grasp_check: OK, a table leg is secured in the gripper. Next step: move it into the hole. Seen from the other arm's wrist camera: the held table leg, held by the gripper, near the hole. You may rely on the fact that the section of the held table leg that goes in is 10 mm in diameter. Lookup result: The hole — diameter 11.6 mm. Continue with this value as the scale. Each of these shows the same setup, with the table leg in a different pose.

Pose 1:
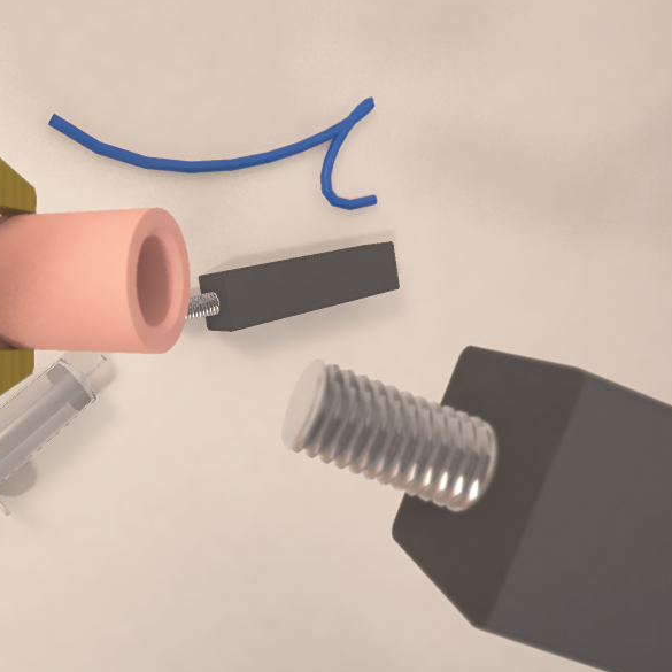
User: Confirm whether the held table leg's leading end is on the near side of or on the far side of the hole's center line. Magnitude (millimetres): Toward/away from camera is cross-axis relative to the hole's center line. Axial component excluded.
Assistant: 10.7 mm to the near side

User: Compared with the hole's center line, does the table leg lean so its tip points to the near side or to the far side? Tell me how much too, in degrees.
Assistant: 28 degrees to the near side

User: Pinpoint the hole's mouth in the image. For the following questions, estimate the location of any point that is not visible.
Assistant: [161, 281]

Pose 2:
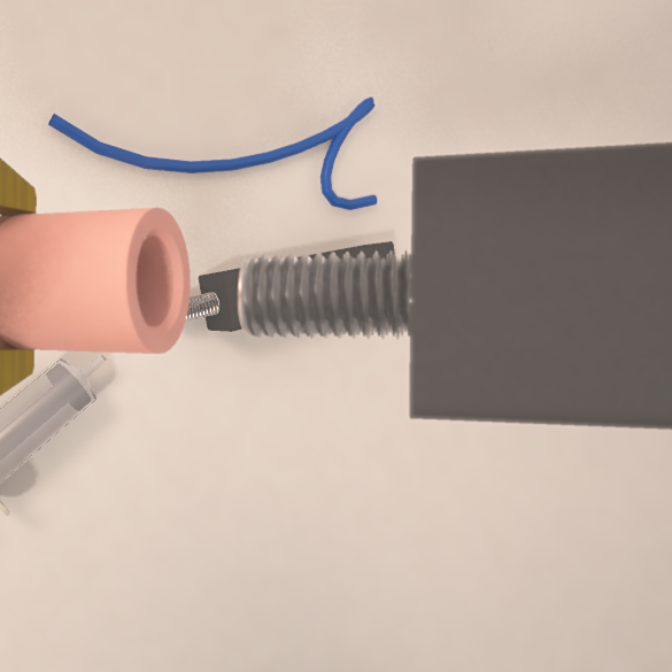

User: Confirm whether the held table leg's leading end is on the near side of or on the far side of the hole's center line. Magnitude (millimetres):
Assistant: 1.2 mm to the near side

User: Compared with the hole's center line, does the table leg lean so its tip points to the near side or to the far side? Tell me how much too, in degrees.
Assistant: 2 degrees to the near side

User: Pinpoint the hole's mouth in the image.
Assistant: [161, 281]

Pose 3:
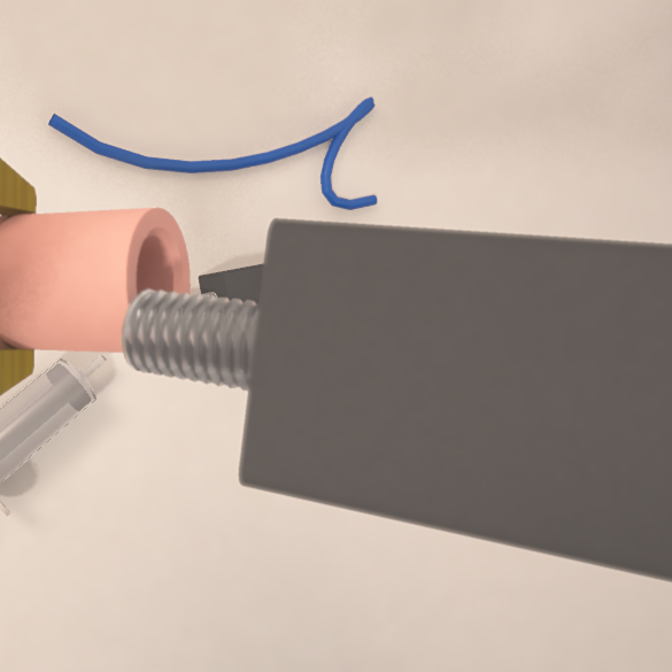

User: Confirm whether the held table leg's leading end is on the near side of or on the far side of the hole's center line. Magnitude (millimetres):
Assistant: 6.5 mm to the near side

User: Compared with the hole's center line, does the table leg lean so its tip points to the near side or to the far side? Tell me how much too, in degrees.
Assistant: 4 degrees to the far side

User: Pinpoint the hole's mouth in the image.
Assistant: [161, 281]

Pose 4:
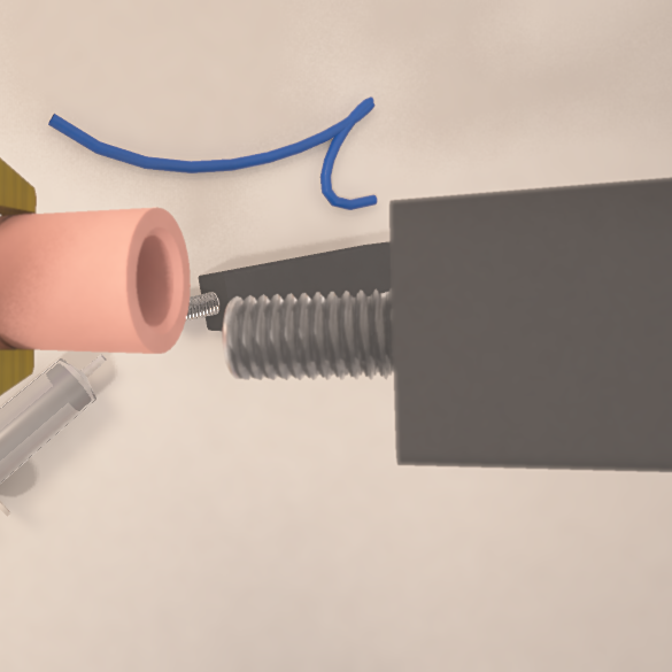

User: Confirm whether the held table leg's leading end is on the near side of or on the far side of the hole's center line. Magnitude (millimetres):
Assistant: 2.5 mm to the near side

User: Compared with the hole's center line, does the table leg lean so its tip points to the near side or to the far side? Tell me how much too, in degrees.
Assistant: 1 degree to the near side

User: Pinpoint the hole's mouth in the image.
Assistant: [161, 281]

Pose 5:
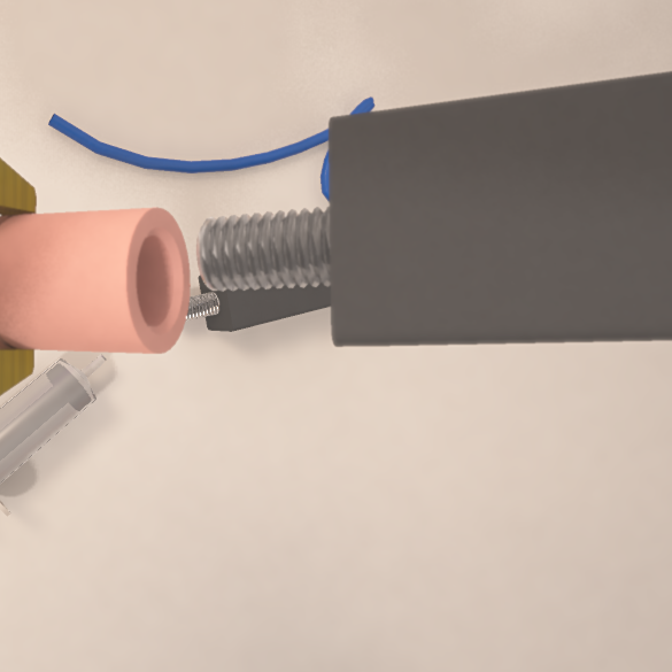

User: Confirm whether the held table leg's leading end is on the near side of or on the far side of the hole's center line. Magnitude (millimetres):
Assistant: 7.0 mm to the far side

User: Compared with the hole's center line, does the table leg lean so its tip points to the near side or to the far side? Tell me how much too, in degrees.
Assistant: 2 degrees to the far side

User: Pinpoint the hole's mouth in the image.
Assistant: [161, 281]

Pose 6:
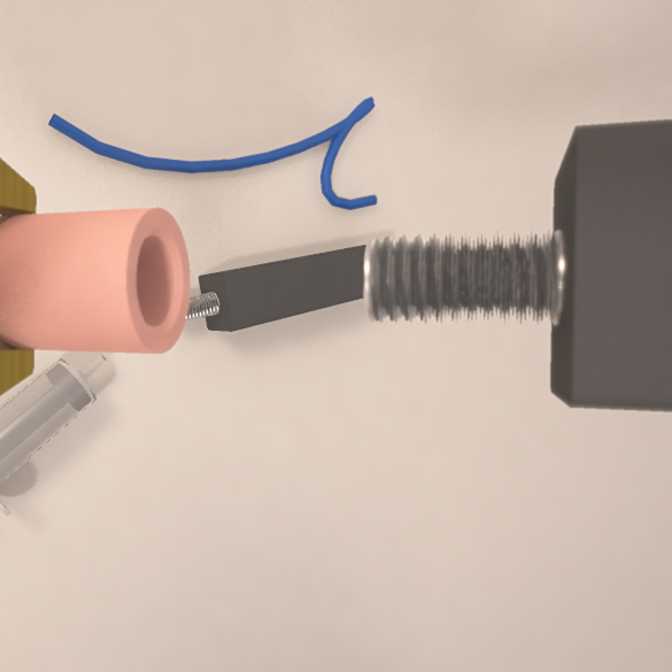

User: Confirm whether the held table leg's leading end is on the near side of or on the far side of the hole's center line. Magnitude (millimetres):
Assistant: 0.0 mm

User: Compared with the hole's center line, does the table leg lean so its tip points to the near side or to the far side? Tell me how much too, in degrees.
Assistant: 0 degrees

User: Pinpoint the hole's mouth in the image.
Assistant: [161, 281]

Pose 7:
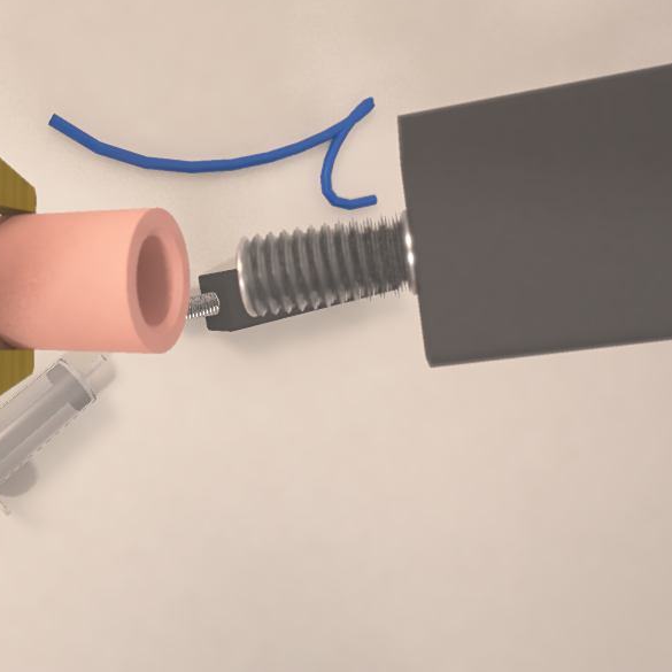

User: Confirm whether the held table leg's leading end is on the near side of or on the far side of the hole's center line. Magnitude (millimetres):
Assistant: 0.4 mm to the near side

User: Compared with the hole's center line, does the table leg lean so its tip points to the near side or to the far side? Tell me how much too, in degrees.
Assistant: 6 degrees to the near side

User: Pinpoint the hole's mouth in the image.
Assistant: [161, 281]
